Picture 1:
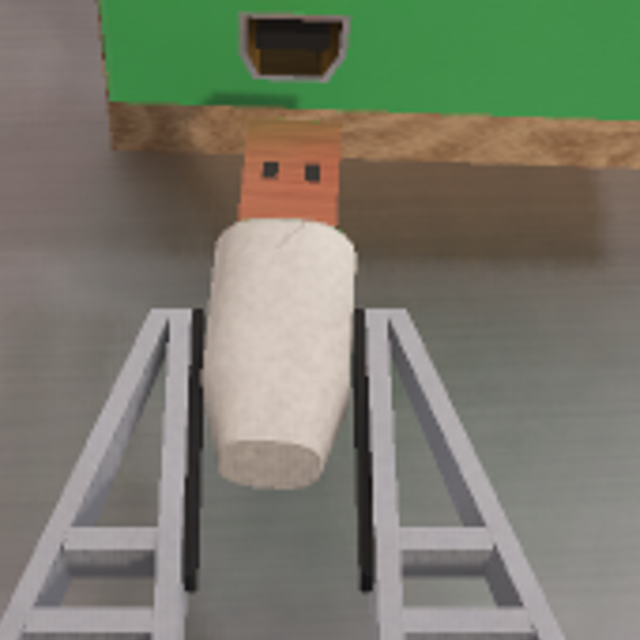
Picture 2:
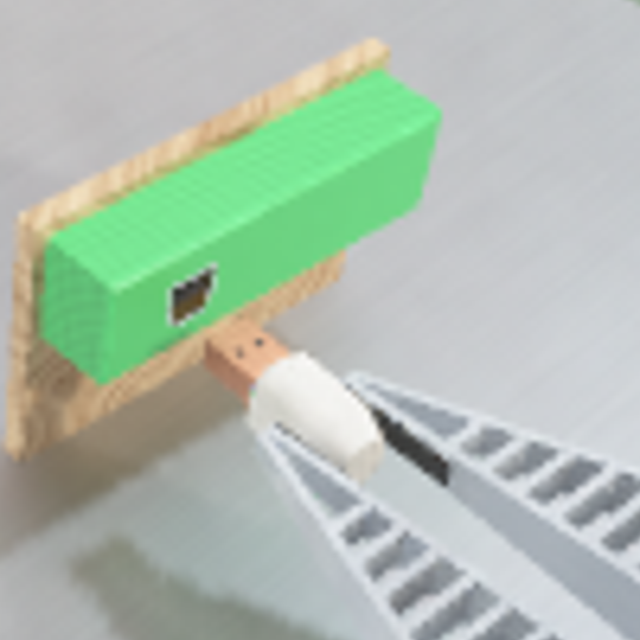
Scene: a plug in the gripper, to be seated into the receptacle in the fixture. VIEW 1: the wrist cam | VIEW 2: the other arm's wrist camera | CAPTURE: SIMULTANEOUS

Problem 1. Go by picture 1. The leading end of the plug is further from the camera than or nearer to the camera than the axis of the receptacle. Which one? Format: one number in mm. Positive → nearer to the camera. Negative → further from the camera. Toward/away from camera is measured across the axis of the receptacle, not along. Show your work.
Picture 1: tip at (295, 144), receptacle at (292, 48)
Picture 2: tip at (222, 343), receptacle at (191, 297)
Let g be the gap along the axis, d the offset away from picture 1's camera, and s the offset to the right in picture 1
s ≈ 0.3 mm
In picture 1 it looks 8.3 mm out along the axis: 0.76 g + 0.65 d = 8.3
In picture 2 it looks 2.6 mm across the axis (down is positive): 0.63 d - 0.78 s = 2.6
Solving: g = 7.1 mm, d = 4.5 mm
Final answer: -4.5
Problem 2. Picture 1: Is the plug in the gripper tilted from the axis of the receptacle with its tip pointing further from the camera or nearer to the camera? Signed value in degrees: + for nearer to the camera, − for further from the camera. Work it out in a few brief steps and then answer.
Tip at (295, 144)
30 mm back along its center line: (270, 456)
If it were straight, that would be at (292, 458)
The difference has a component of 1.0 px nearer to the camera
At about 5.36 px/mm, that's 1.0 / 5.36 = 0.2 mm
Its rear end leans asin(0.2 / 30) = 0° that way
Final answer: 0
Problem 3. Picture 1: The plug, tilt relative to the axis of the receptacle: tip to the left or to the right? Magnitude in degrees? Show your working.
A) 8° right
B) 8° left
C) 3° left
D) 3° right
Tip at (295, 144)
30 mm back along its center line: (270, 456)
If it were straight, that would be at (292, 458)
The difference has a component of 21.8 px to the left
At about 13.04 px/mm, that's 21.8 / 13.04 = 1.7 mm
Its rear end leans asin(1.7 / 30) = 3° that way, so its tip points to the right
Final answer: D
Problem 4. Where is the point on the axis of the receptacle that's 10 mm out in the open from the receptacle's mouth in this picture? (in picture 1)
(291, 139)
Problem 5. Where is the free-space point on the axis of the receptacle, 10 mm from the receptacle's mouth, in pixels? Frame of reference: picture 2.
(237, 333)
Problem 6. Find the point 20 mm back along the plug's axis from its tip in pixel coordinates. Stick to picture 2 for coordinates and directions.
(312, 421)
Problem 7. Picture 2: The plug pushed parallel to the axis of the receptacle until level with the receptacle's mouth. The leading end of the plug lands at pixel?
(190, 318)
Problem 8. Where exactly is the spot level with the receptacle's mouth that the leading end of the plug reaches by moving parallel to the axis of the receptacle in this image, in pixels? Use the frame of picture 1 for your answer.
(295, 81)
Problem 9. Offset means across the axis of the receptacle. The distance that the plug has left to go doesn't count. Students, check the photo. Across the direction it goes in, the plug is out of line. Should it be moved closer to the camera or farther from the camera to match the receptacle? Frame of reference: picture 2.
Closer
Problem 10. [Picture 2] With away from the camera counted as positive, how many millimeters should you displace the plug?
-3.7 mm
